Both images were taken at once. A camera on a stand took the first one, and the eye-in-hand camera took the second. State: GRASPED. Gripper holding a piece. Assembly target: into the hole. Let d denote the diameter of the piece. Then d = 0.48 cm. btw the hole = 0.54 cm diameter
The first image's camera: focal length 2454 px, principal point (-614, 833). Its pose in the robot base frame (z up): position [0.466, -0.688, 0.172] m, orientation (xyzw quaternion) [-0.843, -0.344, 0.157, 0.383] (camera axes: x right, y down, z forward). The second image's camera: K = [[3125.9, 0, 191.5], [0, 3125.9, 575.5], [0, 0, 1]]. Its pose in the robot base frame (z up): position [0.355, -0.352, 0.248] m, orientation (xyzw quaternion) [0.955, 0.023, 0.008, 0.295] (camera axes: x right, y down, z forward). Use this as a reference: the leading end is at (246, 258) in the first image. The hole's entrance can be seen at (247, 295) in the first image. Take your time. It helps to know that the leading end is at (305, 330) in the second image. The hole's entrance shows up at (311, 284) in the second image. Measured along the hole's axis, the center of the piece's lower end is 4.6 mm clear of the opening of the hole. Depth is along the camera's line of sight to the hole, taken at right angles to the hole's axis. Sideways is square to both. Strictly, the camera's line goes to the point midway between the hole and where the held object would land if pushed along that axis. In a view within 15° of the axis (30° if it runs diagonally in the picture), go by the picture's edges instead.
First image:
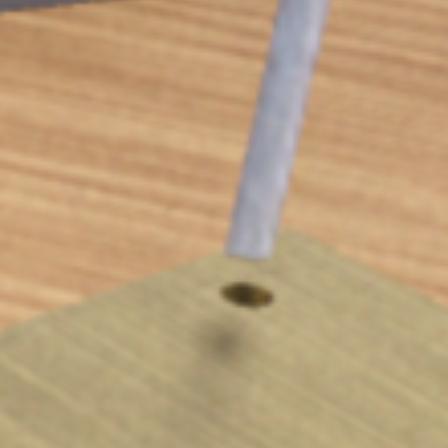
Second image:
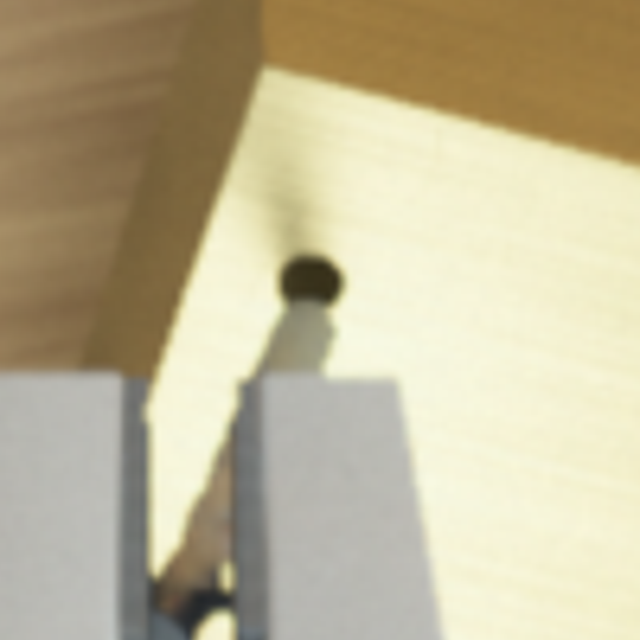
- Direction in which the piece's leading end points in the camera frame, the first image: [-0.08, 0.91, 0.40]
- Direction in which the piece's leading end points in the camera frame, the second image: [0.13, -0.31, 0.94]
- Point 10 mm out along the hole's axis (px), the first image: (270, 206)
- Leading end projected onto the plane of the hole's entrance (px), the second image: (303, 299)
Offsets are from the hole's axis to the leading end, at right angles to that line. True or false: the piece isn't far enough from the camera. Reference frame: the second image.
False
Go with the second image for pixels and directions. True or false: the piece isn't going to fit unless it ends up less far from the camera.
True
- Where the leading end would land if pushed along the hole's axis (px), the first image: (236, 298)
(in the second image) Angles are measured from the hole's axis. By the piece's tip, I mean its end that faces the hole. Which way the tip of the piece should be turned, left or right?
It should be turned to the left.
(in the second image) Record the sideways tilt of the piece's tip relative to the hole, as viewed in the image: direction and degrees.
Right, 6°
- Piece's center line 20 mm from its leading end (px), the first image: (292, 56)
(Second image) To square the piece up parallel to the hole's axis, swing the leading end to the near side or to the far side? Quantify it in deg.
Near side, 17°
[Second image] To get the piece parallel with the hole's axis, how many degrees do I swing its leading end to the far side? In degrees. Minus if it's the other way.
-17
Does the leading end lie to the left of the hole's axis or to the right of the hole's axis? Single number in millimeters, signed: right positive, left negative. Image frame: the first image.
-0.9
